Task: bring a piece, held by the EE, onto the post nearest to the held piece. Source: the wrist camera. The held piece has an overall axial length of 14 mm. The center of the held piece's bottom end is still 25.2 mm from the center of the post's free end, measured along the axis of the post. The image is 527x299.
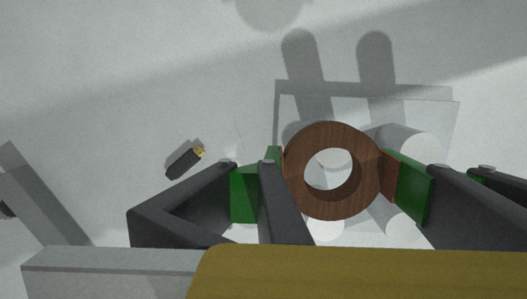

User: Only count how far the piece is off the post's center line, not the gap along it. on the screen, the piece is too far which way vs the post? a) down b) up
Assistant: a
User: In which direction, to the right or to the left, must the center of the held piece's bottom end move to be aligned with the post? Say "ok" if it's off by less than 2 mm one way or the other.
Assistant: Right
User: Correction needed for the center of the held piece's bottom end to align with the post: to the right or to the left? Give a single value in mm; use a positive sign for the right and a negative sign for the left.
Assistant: 10
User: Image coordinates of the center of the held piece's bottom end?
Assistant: x=326, y=166
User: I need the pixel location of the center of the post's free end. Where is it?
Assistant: x=334, y=148
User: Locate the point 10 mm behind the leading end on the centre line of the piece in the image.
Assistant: x=331, y=172
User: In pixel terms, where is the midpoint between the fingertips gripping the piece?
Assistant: x=327, y=165
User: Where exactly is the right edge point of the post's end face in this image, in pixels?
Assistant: x=354, y=149
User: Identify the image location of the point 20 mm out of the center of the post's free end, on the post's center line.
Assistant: x=343, y=158
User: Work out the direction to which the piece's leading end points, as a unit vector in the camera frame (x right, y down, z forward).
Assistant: [0.03, -0.26, 0.97]
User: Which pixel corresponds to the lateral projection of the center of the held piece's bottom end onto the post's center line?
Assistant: x=346, y=161
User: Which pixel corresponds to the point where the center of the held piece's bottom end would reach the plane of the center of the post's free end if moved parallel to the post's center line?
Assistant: x=317, y=152
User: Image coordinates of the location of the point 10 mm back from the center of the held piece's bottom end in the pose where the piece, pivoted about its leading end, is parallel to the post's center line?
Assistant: x=331, y=172
